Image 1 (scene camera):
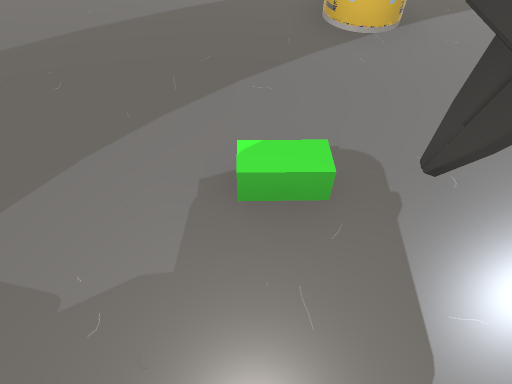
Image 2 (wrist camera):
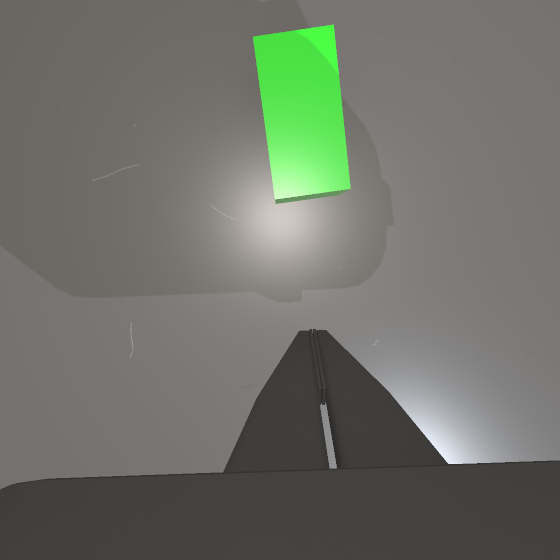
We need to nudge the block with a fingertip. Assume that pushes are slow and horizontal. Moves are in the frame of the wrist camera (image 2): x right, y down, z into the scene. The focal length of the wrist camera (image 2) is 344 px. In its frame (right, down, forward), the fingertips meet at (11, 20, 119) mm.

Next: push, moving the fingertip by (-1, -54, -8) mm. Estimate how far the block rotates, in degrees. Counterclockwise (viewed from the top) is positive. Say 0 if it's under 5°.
0

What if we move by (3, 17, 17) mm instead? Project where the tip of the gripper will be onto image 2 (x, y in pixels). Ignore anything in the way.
(316, 373)
